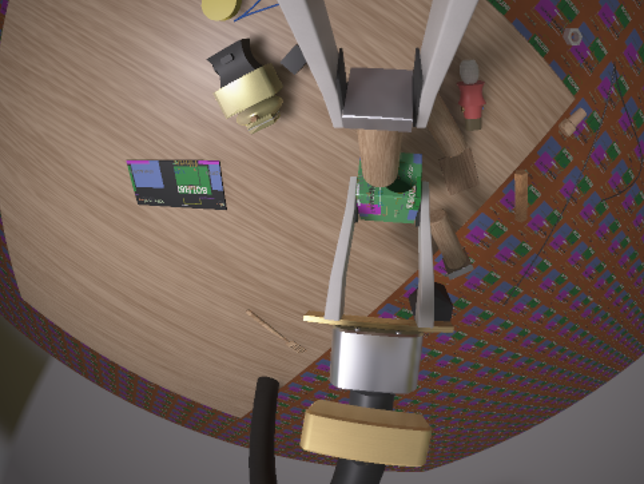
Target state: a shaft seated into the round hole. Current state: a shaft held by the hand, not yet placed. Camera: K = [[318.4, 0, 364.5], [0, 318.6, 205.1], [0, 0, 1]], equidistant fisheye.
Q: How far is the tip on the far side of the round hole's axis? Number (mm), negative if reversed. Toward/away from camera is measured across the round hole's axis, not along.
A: 0
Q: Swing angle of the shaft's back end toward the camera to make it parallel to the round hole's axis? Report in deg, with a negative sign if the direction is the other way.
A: -0.8
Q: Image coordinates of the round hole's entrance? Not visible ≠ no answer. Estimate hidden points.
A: (399, 176)
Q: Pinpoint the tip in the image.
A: (380, 172)
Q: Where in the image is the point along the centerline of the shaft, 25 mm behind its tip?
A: (380, 156)
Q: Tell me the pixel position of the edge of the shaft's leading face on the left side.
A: (364, 171)
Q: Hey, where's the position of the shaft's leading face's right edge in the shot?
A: (395, 173)
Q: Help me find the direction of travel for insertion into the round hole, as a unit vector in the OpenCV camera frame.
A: [0.04, 0.36, 0.93]
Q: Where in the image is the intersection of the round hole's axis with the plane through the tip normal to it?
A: (399, 173)
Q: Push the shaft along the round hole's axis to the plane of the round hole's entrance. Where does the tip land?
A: (380, 175)
